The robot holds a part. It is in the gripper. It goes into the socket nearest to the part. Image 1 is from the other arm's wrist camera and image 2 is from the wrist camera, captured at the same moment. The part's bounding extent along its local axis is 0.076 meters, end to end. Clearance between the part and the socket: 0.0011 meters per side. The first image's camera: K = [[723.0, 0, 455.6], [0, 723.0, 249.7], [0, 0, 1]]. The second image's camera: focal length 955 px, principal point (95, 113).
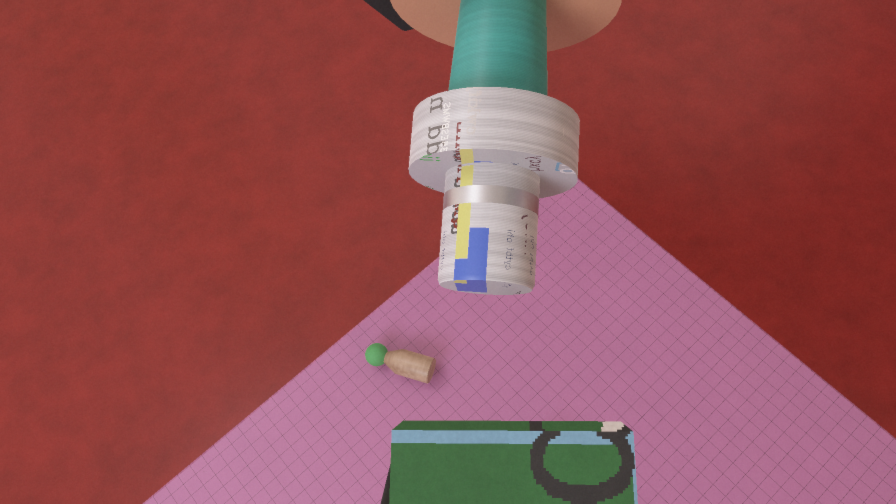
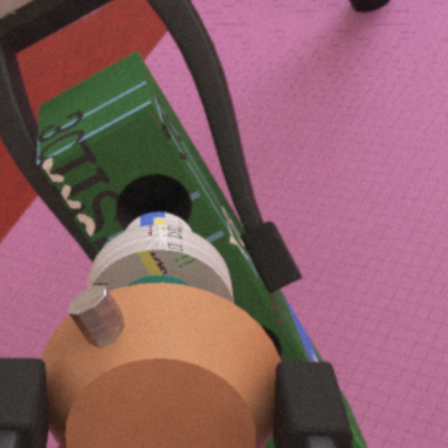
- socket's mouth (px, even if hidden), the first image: (490, 429)
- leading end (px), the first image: (485, 287)
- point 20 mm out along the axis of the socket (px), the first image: (489, 325)
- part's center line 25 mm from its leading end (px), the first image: (493, 165)
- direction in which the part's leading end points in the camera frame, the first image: [-0.07, 0.98, -0.20]
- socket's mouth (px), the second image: (153, 208)
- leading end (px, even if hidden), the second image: (158, 243)
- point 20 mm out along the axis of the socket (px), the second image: (161, 244)
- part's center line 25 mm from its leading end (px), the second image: (159, 294)
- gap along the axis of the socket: 2.7 cm
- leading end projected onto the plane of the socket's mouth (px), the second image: (148, 195)
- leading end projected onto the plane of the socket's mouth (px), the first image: (486, 428)
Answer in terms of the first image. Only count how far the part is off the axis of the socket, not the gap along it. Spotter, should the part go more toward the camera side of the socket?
No
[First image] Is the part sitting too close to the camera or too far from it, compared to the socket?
Too close
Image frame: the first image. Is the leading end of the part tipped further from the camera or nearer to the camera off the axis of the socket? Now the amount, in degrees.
further, 5°
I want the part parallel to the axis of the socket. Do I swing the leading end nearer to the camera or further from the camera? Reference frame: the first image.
nearer
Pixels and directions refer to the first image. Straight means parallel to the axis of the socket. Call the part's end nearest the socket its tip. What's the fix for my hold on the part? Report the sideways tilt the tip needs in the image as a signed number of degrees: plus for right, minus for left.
4°
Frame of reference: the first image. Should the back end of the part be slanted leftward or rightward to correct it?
It should be slanted leftward.
